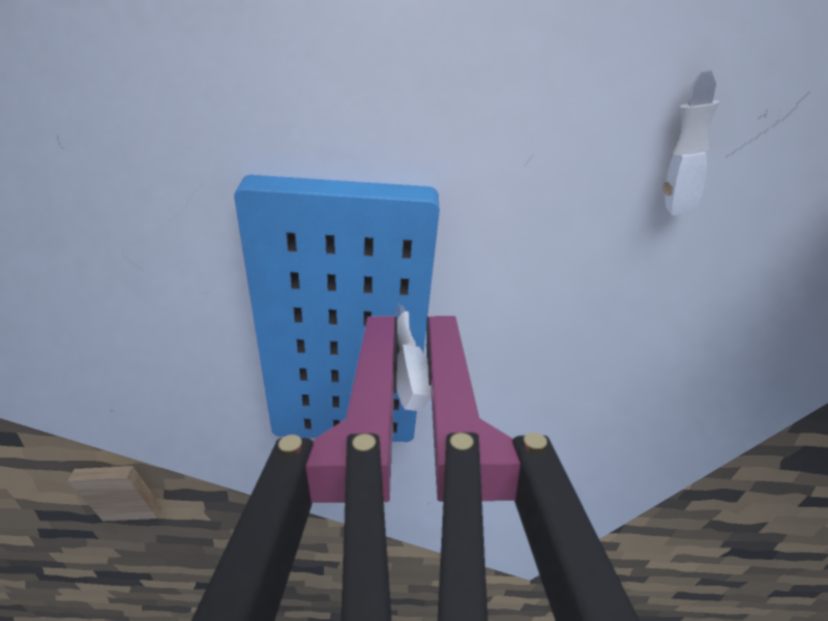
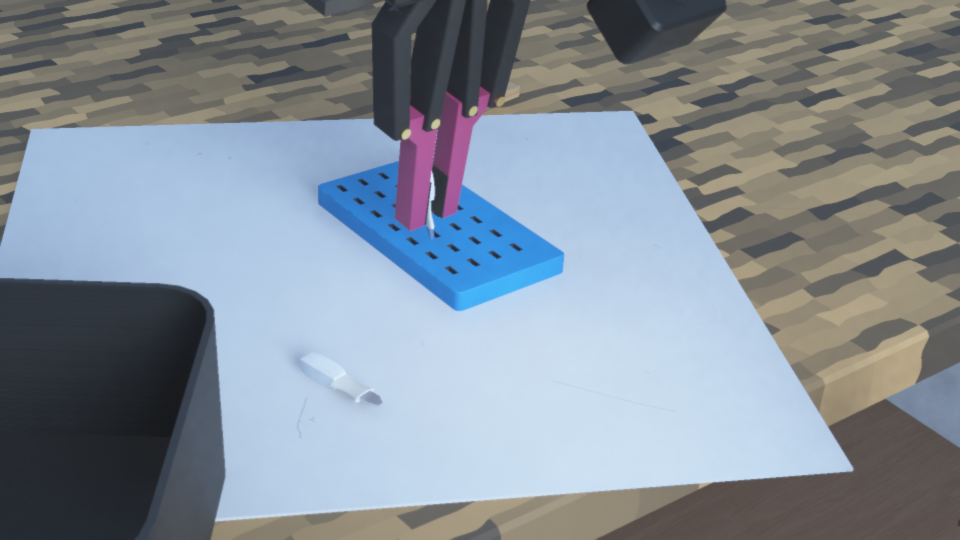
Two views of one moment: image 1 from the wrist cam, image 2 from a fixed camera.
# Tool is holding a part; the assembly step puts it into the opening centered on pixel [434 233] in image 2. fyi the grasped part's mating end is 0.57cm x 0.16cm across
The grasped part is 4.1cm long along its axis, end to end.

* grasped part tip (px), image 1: (397, 306)
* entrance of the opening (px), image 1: (367, 318)
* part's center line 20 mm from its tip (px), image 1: (406, 349)
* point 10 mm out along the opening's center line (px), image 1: (365, 338)
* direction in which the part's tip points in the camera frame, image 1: [-0.16, -0.63, 0.76]
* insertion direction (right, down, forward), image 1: [0.00, -0.63, 0.77]
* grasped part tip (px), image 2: (431, 238)
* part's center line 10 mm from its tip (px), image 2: (428, 219)
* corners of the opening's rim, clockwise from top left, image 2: (427, 231), (432, 230), (440, 236), (436, 237)
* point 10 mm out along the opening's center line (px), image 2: (434, 214)
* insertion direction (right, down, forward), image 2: [-0.05, 0.85, 0.52]
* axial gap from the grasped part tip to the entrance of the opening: 6.2 mm
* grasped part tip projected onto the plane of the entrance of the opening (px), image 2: (430, 250)
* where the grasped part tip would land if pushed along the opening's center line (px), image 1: (397, 294)
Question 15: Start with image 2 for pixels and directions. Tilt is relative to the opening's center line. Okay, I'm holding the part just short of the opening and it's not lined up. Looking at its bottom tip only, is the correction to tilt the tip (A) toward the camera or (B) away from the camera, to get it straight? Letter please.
A
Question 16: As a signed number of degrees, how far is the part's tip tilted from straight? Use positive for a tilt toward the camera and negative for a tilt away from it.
-5°
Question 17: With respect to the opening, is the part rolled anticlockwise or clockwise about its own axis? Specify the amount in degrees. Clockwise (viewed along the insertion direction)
clockwise, 17 deg
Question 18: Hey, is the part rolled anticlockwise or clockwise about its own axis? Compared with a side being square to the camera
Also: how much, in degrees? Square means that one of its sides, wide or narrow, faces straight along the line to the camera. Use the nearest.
Hard to tell from this view: probably between 16 deg clockwise and 20 deg anticlockwise. I'd look again from closer, or from another side.
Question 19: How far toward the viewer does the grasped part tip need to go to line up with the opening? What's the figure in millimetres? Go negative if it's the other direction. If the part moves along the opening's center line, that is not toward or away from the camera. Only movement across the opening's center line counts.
-15.0
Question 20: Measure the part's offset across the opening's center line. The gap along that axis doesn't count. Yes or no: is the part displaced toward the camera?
Yes
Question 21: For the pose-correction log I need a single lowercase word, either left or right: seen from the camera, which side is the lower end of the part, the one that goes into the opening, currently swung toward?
right
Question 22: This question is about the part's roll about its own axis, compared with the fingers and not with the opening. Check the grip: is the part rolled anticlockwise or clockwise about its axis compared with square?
clockwise
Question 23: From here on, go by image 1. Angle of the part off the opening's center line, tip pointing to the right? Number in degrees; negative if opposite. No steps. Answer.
-9
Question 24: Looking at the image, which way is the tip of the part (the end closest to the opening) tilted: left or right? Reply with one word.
left
